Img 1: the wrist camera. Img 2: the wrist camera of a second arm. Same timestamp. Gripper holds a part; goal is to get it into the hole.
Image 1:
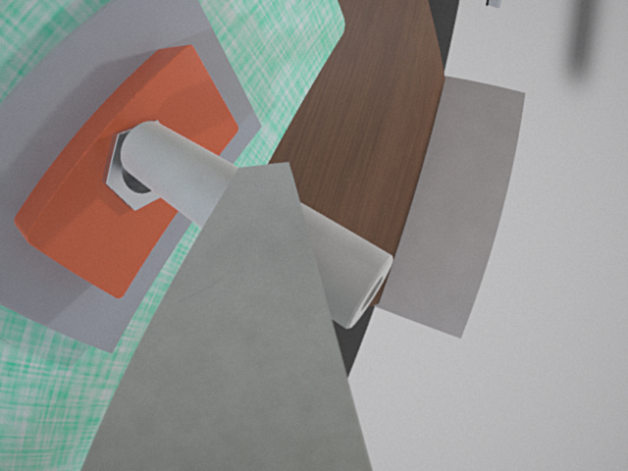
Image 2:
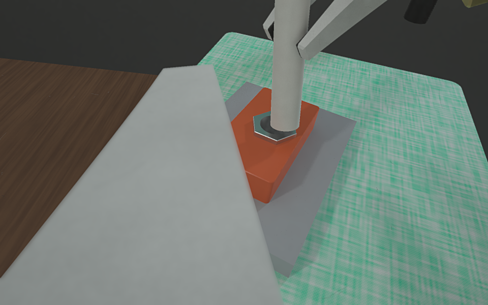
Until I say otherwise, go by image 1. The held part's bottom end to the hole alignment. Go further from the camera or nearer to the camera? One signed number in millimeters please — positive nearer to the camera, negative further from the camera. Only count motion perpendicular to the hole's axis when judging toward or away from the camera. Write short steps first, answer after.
Image 1: leading end at (145, 148), hole at (145, 165)
Image 2: leading end at (284, 124), hole at (274, 124)
Let g be the gap along the axis, d the offset away from image 1's camera, and s the offset downward in image 1
s ≈ -8.0 mm
In image 1 it looks -3.0 mm out along the axis: 0.56 g + 0.83 d + 0.03 s = -3.0
In image 2 it looks 1.9 mm out along the axis: 0.78 g - 0.13 d + 0.61 s = 1.9
Solving: g = 7.3 mm, d = -8.3 mm
Answer: -8.3

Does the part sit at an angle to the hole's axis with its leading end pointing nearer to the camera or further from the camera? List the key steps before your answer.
If it were straight, the part would be seen about 33° from end-on
It's seen about 40° from end-on
Its rear end leans 40 - 33 = 7° further from the camera, so its leading end points nearer to the camera
Answer: Nearer

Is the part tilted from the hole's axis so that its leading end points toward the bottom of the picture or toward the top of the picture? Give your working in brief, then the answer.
Leading end at (145, 148)
50 mm back along its center line: (212, 193)
If it were straight, that would be at (214, 164)
The difference has a component of 27.9 px toward the bottom of the picture
At about 2.59 px/mm, that's 27.9 / 2.59 = 10.8 mm
Its rear end leans asin(10.8 / 50) = 12° that way, so its leading end points toward the top of the picture
Answer: Up

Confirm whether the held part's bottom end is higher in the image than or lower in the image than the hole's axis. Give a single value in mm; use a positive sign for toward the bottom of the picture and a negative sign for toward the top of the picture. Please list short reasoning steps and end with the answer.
Leading end at (145, 148), hole at (145, 165)
Gap along the axis ≈ 7.3 mm
Pushed straight in, it lands at (137, 146)
Its miss has a component of 16.0 px toward the top of the picture
Scale that way ≈ 2.01 px/mm
Offset = 16.0 / 2.01 = 8.0 mm
Answer: -8.0
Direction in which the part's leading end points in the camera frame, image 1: [-0.81, -0.49, 0.32]
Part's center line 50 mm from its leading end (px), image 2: (287, 74)
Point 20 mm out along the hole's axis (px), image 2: (277, 108)
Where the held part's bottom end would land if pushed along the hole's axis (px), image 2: (283, 130)
